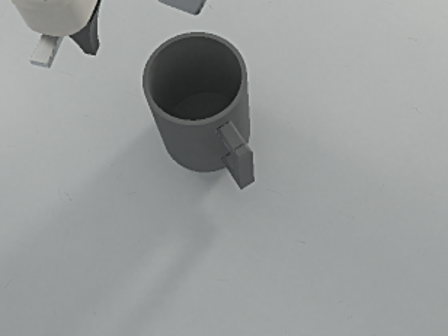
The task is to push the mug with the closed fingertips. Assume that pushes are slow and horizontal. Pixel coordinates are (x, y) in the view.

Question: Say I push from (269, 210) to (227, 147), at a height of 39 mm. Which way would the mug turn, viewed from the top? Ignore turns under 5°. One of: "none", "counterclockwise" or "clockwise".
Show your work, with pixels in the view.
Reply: In the view, it goes mostly up.
The center of mass is at (206, 115).
The push's line passes through the center of mass.
Pushing up, through the center of mass, slides it with almost no turn.
Answer: none
